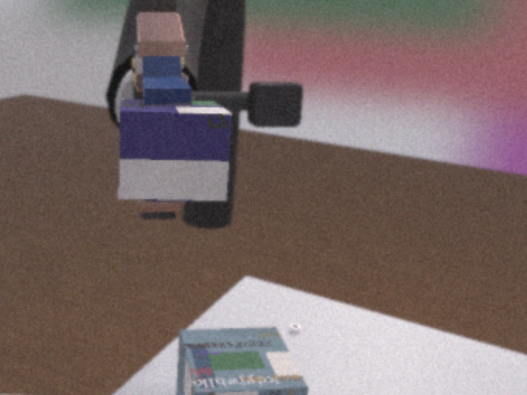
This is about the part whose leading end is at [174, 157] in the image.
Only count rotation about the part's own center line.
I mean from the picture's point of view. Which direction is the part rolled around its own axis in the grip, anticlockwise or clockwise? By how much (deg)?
Clockwise, 2°
